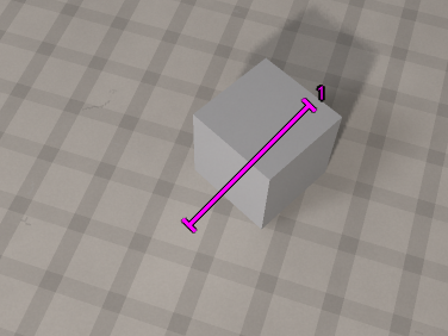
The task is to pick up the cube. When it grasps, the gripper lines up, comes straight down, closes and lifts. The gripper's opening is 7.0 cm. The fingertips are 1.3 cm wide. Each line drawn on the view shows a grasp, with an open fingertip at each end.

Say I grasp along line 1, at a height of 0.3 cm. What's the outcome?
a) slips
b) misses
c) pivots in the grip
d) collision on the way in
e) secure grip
e
